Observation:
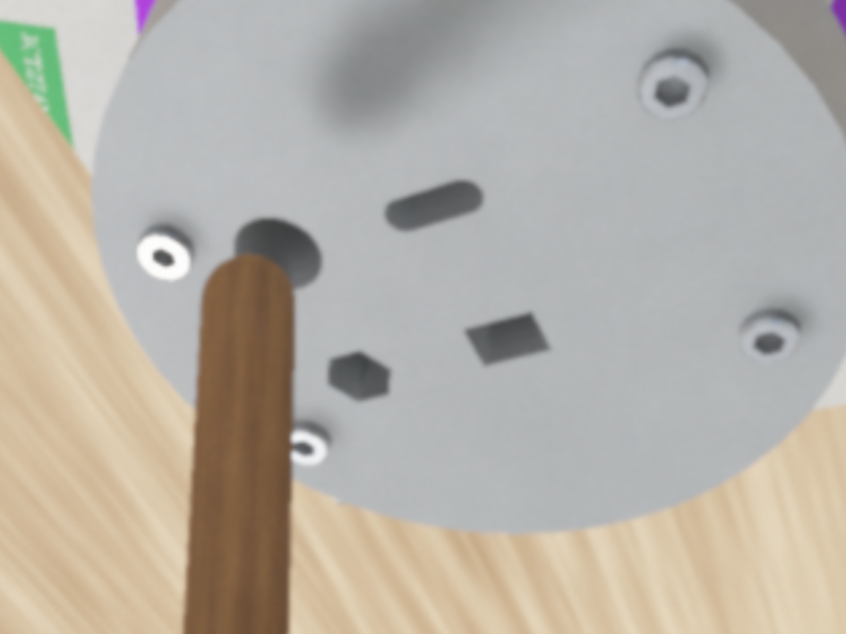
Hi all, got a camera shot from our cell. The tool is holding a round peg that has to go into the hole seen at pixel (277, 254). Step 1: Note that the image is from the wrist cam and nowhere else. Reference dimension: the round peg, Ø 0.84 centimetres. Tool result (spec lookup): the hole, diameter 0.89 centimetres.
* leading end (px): (249, 267)
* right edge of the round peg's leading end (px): (270, 271)
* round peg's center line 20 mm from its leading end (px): (242, 454)
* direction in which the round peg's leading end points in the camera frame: [0.01, -0.90, 0.43]
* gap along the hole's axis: 10.4 mm
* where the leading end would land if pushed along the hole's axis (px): (276, 192)
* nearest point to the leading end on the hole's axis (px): (252, 329)
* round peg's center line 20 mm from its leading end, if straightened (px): (191, 433)
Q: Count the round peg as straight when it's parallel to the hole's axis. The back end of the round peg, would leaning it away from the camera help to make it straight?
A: No
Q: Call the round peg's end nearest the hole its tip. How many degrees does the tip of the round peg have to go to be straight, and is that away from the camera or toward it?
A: 3°, away from the camera
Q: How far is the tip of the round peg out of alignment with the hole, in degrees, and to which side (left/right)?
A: 13 degrees, left
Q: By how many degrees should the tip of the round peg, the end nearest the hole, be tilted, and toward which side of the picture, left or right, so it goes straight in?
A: 13° to the right
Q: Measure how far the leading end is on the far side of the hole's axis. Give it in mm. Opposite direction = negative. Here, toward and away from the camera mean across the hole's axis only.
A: -7.2
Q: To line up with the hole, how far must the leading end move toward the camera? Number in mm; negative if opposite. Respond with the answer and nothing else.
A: -7.2
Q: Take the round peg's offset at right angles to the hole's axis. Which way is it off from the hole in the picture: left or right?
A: Left
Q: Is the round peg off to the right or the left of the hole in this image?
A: The left
